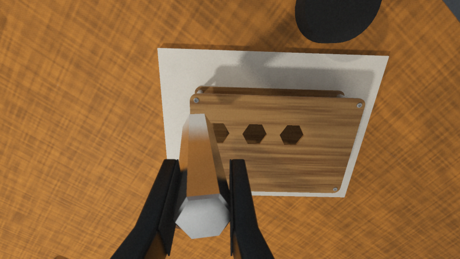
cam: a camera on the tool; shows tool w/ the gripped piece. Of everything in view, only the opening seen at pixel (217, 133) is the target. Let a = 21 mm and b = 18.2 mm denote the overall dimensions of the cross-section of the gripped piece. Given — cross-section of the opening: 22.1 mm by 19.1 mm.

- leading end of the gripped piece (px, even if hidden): (197, 125)
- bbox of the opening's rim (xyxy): [205, 123, 228, 143]
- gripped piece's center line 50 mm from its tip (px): (200, 161)
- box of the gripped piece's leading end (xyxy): [184, 114, 210, 136]
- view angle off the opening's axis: 23°
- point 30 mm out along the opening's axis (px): (216, 148)
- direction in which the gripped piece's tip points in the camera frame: [-0.15, -0.38, 0.91]
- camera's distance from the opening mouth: 18.4 cm
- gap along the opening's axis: 30 mm
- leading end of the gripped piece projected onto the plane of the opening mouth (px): (201, 113)
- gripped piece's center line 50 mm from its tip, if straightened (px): (185, 161)

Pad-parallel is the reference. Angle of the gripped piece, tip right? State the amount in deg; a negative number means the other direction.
-9

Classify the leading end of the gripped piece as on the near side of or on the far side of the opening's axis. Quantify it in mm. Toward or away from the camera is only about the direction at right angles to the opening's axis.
near side, 16 mm

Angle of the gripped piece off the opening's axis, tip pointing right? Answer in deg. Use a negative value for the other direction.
-8

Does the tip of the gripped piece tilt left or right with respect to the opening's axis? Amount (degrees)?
left, 8°

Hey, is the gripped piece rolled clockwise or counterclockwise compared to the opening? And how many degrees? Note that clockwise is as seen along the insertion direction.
counterclockwise, 2°
